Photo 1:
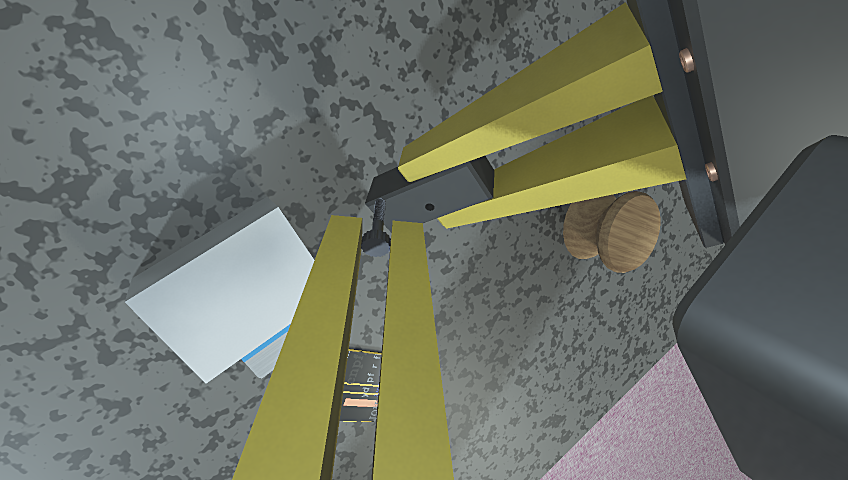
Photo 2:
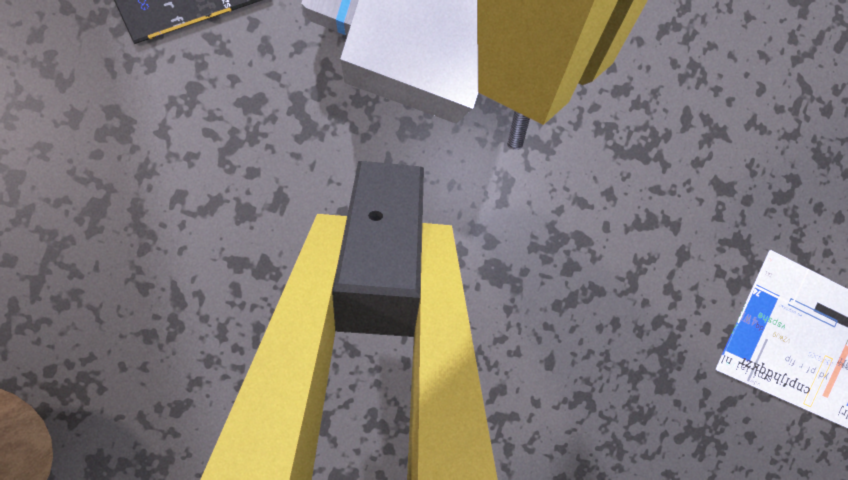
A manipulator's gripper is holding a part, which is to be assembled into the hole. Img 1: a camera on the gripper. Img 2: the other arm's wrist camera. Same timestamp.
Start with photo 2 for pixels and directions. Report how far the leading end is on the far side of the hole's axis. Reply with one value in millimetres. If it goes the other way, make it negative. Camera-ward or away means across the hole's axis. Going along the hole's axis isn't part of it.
-1.0
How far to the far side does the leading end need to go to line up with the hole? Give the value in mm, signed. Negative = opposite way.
1.0
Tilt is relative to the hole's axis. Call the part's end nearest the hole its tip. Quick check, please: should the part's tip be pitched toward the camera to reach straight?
Yes
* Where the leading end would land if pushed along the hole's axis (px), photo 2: x=486, y=237
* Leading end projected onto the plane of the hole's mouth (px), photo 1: x=397, y=148
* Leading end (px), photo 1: x=380, y=202
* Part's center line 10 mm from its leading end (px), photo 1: x=377, y=228
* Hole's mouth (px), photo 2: x=375, y=215
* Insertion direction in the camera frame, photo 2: [-0.11, 0.68, 0.72]
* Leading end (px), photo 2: x=514, y=144
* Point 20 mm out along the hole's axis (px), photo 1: x=421, y=250
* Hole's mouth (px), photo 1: x=429, y=207
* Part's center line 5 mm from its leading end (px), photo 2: x=520, y=122
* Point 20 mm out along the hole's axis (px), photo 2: x=378, y=141
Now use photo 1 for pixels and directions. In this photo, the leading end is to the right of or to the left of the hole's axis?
Left
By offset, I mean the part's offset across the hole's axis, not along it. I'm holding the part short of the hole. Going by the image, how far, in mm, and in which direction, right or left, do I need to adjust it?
14.9 mm, right
